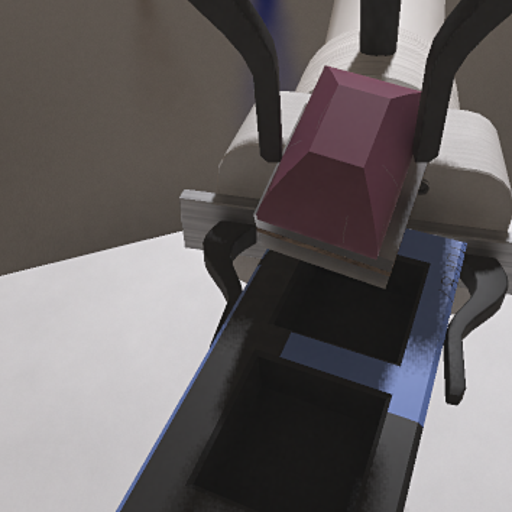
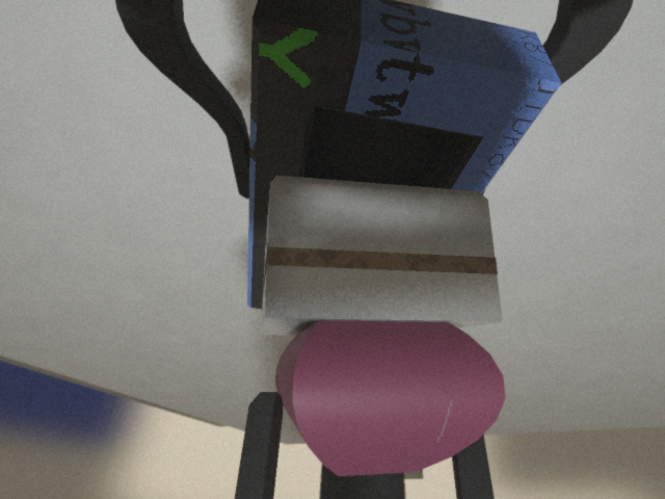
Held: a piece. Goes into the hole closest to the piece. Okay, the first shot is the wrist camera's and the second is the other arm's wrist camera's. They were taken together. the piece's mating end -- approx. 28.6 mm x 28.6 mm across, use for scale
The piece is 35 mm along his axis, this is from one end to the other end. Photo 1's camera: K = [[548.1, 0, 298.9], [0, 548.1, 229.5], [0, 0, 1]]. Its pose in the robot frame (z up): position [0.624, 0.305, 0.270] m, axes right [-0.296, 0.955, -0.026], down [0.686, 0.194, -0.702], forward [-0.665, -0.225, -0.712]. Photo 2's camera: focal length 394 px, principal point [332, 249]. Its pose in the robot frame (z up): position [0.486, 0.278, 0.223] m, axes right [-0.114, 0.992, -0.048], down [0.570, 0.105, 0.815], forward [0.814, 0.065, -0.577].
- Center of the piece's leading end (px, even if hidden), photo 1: [343, 215]
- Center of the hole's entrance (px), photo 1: [352, 292]
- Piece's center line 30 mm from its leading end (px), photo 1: [349, 140]
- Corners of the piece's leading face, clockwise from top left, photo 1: [309, 151], [417, 184], [382, 287], [266, 247]
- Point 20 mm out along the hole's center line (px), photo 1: [357, 234]
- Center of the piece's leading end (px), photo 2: [357, 219]
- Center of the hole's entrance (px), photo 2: [375, 183]
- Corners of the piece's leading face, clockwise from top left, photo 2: [276, 175], [479, 191], [406, 246], [269, 239]
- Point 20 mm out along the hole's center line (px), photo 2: [377, 266]
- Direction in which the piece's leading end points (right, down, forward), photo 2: [0.00, -0.96, 0.27]
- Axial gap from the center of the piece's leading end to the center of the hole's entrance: 16.8 mm
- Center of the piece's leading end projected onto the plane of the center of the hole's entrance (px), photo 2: [357, 149]
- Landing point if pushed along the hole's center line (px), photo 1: [340, 263]
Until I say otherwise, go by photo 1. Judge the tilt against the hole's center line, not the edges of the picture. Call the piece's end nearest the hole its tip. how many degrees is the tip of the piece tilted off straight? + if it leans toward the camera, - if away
-19°
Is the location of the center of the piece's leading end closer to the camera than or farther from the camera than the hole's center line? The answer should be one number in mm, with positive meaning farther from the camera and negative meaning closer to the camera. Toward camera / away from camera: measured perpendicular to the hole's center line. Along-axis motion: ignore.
9.0
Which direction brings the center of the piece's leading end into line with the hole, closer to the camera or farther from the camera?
Closer
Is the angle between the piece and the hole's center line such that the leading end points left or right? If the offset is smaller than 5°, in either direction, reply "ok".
ok
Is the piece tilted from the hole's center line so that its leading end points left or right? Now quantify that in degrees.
Left, 1°
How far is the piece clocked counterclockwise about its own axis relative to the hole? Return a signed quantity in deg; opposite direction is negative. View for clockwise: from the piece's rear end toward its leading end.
0
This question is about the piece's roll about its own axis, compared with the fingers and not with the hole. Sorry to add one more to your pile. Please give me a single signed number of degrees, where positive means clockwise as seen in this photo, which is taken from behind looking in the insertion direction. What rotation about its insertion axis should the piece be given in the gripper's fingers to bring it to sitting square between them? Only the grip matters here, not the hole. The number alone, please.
-20
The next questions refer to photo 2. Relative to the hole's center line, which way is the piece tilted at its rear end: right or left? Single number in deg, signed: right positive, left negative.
1
